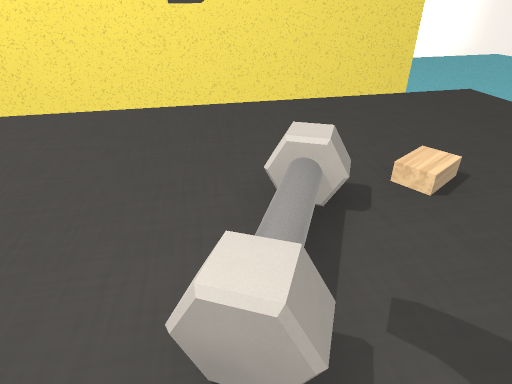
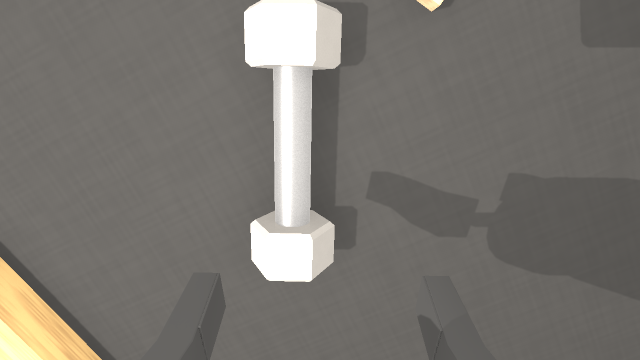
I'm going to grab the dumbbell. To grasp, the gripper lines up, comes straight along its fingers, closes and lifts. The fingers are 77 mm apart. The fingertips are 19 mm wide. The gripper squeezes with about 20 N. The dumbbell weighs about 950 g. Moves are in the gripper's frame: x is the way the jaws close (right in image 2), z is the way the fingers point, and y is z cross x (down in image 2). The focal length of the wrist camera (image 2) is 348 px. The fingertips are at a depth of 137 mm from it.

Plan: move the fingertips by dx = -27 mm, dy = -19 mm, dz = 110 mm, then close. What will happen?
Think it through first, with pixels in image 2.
Open fingertips: (220, 136) and (340, 137)
Their height above the table: 27 mm
Way in: clear.
The fingers overlap it by 13 mm from their tips.
Width at the pads: 23 mm
Once gripped, the pads press on it head-on.
Weight: about 950 g
Center of mass: (292, 148)
The pads can hold that.
Answer: It's held firmly, and lifts cleanly.

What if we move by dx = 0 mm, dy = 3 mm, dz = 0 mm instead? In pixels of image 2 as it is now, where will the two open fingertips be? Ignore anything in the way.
(224, 295) and (417, 298)

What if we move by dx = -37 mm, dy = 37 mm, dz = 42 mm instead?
(184, 277) and (323, 279)

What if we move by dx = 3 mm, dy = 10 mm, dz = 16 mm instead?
(240, 278) and (412, 280)

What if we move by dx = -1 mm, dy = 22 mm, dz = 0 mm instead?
(227, 326) and (408, 329)
